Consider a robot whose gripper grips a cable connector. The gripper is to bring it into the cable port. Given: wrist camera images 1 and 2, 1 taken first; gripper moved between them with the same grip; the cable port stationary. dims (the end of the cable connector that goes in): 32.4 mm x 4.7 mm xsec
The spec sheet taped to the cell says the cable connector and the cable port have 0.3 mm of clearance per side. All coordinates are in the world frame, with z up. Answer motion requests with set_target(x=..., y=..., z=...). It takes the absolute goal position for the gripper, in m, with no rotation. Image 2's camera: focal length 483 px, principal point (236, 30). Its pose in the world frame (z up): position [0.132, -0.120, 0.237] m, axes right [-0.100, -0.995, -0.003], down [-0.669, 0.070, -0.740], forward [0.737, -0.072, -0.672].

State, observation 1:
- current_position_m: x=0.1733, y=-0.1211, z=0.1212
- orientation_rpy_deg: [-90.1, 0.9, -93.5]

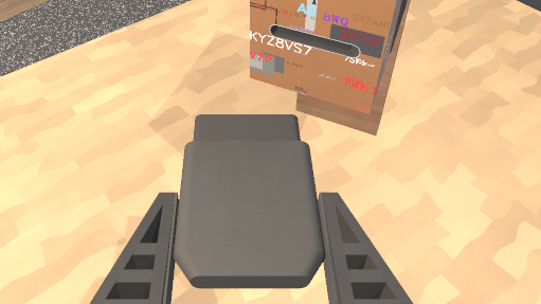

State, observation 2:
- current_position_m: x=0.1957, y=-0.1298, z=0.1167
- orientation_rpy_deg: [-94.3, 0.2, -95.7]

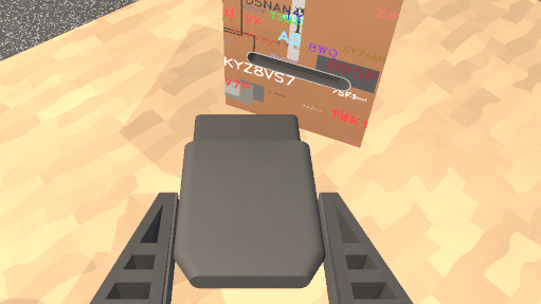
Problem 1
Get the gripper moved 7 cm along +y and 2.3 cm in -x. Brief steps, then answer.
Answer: Now at x=0.1957, y=-0.1298, z=0.1167
Move by x=-0.0230, y=0.0700, z=0.0000
x: 0.1957 - 0.0230 = 0.1727
y: -0.1298 + 0.0700 = -0.0598
z: 0.1167 + 0.0000 = 0.1167
Final answer: set_target(x=0.1727, y=-0.0598, z=0.1167)
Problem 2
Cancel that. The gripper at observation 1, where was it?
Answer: x=0.1733, y=-0.1211, z=0.1212
